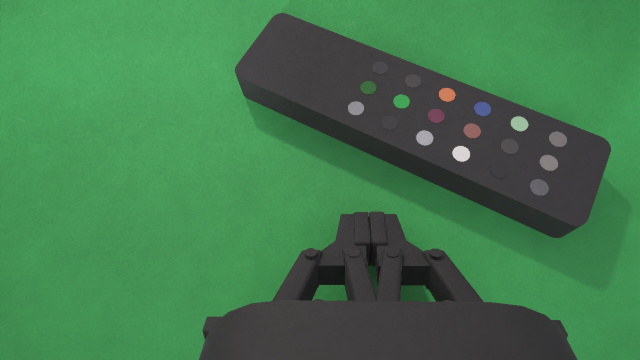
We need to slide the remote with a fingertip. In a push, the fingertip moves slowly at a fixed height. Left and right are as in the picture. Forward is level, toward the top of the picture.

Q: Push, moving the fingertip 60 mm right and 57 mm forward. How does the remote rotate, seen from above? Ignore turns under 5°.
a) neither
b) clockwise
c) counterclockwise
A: c
